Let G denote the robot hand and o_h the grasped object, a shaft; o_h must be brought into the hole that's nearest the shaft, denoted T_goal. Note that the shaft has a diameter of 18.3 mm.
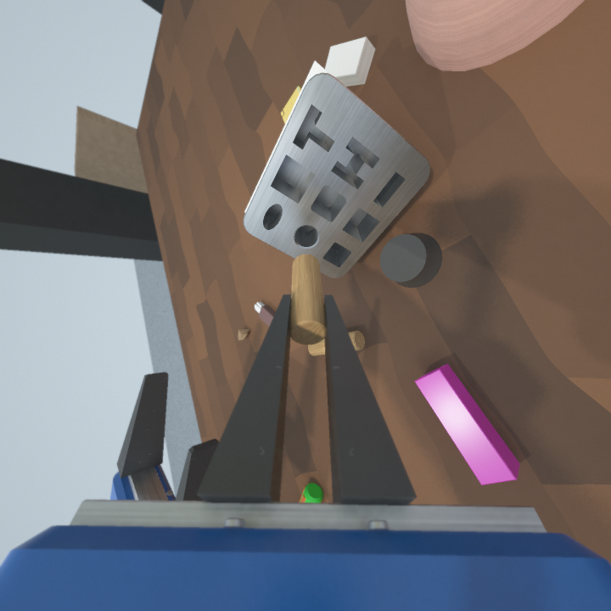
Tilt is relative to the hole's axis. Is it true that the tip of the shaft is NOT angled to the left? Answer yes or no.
no
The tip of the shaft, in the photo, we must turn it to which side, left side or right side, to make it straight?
right
